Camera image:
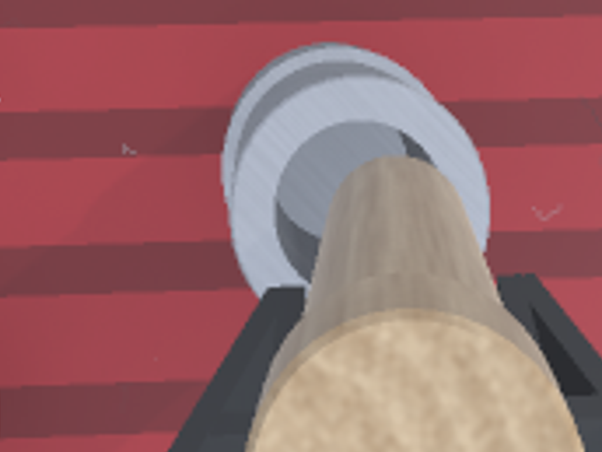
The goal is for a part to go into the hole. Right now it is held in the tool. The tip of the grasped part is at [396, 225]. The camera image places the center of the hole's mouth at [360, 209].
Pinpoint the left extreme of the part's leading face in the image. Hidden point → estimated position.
[344, 224]

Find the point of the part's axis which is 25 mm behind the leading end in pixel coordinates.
[399, 271]

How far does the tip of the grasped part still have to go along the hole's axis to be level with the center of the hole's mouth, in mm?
Hard to tell when looking along the axis: probably 0 to 7 mm. A side view would settle it.

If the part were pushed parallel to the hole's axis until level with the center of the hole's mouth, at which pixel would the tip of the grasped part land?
[396, 223]

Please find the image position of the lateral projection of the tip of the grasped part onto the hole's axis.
[361, 210]

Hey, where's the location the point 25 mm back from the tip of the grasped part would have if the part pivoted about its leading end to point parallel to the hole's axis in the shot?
[424, 269]

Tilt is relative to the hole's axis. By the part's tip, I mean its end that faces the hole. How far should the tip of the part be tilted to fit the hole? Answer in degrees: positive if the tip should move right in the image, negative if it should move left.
-6°

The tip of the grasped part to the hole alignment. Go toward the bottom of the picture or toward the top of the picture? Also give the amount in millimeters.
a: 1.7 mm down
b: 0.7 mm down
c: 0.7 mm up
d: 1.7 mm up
d

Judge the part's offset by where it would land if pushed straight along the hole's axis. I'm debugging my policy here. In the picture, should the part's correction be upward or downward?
Upward

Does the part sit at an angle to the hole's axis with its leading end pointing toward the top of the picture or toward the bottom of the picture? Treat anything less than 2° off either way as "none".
none
